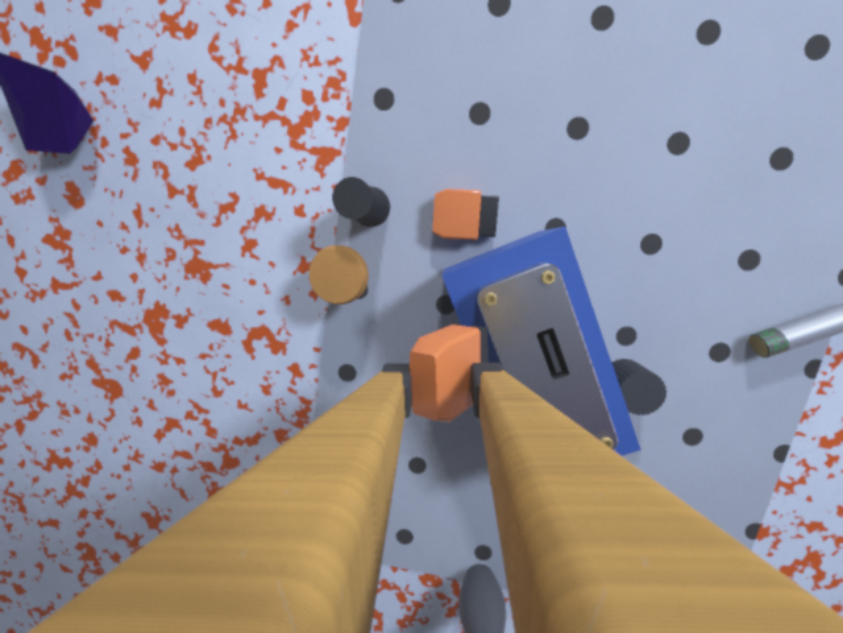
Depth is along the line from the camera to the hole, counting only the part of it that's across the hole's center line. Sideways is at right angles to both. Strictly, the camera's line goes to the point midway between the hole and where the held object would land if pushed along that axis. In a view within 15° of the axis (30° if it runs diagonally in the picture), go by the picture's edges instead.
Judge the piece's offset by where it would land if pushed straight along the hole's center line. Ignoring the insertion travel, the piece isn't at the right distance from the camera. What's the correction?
Move it farther from the camera.

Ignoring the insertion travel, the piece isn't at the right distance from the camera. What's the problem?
It's too close to the camera.

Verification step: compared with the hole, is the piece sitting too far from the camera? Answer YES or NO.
NO

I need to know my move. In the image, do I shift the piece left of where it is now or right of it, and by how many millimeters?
Right of it, 24.7 mm

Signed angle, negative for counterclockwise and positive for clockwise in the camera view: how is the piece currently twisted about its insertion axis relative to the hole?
20°

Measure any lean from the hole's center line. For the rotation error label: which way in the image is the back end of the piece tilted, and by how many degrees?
Left, 29°

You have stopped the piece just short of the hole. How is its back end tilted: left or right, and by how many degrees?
Left, 29°
